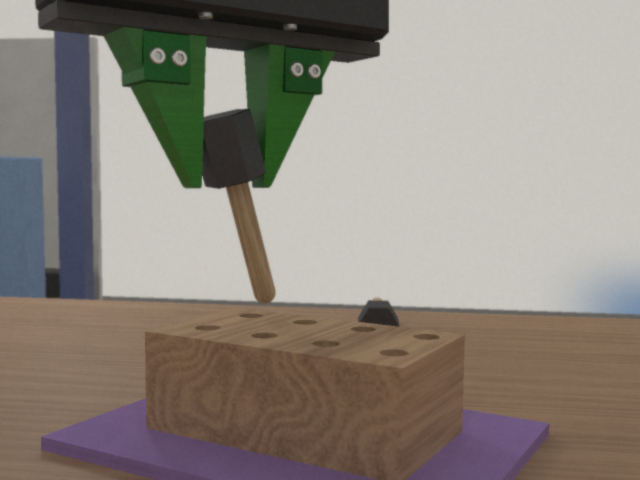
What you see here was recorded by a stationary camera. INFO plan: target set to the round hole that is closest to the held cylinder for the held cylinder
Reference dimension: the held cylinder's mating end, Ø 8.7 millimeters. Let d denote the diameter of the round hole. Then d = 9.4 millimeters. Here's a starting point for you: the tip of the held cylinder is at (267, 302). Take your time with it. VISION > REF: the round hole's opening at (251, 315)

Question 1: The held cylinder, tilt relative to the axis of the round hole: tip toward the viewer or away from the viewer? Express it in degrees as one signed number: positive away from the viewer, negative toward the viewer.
9

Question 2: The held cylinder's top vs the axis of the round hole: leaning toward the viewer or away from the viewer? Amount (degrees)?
9 degrees toward

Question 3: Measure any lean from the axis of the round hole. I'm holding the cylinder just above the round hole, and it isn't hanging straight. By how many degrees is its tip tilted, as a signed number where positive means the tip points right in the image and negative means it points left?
14°

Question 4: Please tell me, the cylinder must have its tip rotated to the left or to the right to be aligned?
To the left.

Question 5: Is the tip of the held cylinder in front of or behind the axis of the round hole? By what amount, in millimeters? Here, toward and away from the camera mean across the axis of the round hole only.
0 mm

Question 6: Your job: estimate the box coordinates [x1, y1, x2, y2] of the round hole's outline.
[239, 313, 263, 317]

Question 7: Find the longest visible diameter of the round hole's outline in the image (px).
24

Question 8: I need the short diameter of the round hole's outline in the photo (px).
4

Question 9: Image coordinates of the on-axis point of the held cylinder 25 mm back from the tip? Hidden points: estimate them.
(251, 243)

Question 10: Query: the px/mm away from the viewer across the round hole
0.5

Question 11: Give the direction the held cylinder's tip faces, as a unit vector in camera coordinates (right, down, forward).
[0.22, 0.94, 0.27]

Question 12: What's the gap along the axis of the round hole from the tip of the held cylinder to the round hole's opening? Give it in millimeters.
5 mm

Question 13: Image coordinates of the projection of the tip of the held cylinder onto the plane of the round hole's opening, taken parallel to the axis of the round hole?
(267, 315)
